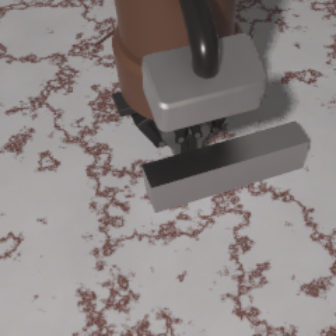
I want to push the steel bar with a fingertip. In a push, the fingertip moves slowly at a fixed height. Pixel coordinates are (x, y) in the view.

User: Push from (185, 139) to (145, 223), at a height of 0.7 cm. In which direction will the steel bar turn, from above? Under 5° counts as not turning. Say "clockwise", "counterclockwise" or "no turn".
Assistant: counterclockwise
